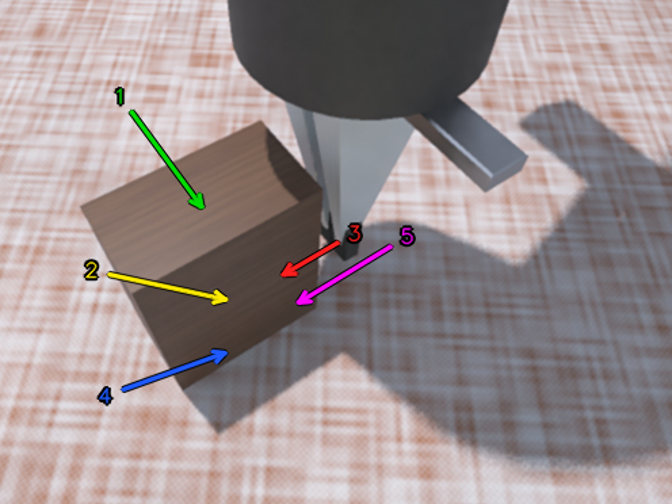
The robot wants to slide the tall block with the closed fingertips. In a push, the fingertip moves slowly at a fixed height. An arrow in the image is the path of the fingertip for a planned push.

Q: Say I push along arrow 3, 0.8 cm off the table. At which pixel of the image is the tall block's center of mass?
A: [218, 265]

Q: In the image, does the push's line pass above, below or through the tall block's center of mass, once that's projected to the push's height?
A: Through it

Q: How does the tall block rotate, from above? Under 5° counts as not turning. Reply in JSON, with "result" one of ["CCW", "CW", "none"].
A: {"result": "none"}
